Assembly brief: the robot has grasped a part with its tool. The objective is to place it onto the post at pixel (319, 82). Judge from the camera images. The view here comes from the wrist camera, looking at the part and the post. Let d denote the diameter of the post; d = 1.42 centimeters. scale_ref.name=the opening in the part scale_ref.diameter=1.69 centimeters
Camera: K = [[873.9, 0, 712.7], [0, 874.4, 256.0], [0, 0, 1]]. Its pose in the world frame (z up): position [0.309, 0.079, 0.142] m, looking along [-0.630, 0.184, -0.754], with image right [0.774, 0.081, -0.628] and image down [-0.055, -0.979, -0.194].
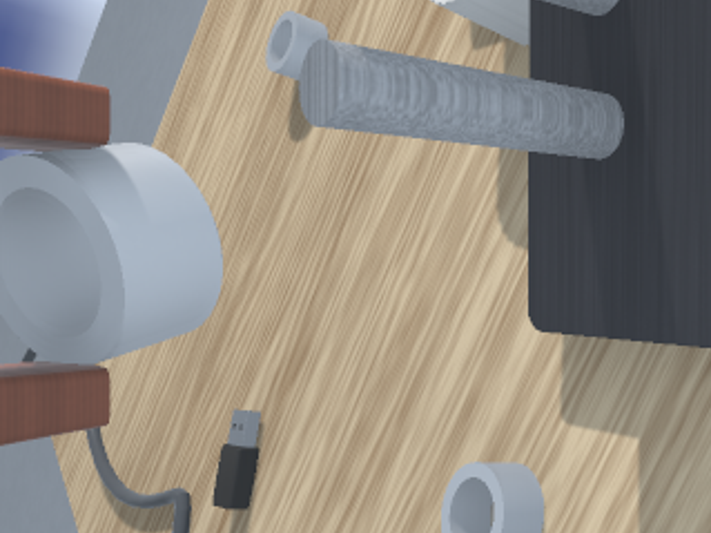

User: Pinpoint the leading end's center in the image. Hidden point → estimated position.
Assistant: (151, 240)

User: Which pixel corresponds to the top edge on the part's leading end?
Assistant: (137, 142)

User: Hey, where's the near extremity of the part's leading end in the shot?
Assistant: (222, 244)

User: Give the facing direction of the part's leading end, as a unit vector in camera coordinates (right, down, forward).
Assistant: [0.36, -0.23, 0.90]

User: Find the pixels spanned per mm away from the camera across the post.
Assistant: 2.9

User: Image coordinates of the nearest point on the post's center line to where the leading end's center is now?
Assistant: (97, 48)

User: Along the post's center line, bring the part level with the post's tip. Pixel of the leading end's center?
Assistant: (386, 243)

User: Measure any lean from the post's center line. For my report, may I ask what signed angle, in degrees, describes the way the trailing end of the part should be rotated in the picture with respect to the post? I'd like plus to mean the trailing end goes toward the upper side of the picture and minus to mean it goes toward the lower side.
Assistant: +11°

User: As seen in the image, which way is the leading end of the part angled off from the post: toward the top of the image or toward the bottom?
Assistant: top

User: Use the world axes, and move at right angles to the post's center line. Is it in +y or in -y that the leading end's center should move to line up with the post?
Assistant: +y

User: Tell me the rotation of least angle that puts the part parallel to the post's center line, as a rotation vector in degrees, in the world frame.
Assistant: [-14, -17, -3]

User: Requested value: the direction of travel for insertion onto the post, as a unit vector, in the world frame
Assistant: [0.01, 0.19, -0.98]

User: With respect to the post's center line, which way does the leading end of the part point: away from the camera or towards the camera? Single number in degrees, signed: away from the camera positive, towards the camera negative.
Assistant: 19

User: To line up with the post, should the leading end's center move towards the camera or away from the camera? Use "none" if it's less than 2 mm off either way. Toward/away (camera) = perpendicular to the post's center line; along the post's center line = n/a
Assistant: Away

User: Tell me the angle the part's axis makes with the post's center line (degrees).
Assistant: 22°
